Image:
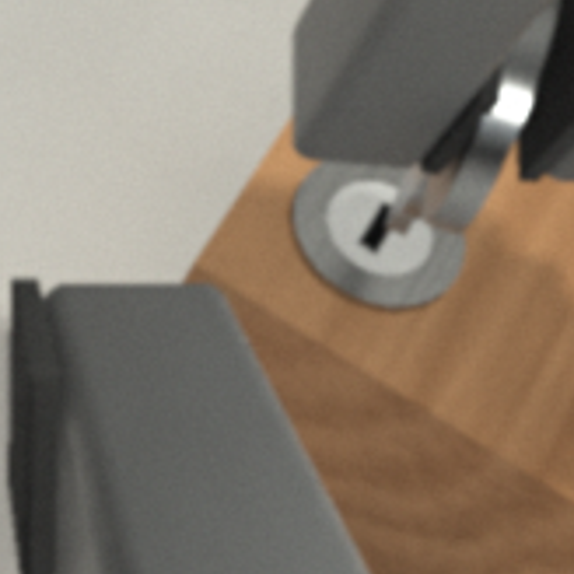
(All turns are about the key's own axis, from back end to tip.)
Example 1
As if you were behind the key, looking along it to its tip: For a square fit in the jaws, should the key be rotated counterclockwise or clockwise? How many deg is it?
Counterclockwise, 16°
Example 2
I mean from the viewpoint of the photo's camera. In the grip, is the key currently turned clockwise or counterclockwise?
Clockwise
